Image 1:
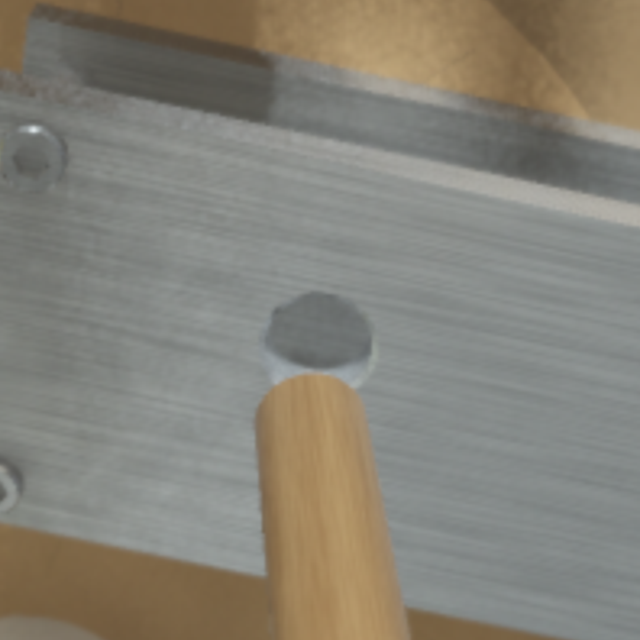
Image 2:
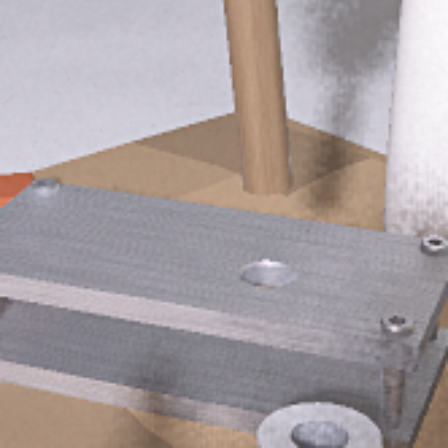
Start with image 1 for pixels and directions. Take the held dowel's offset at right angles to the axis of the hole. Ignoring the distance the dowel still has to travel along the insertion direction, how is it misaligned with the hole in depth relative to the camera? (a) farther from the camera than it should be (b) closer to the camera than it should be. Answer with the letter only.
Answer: b
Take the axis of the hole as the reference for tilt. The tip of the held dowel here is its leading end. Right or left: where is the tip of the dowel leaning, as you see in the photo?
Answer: left
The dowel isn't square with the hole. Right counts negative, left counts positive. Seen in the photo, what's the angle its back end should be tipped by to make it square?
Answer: 6°
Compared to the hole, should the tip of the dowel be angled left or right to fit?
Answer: Right.
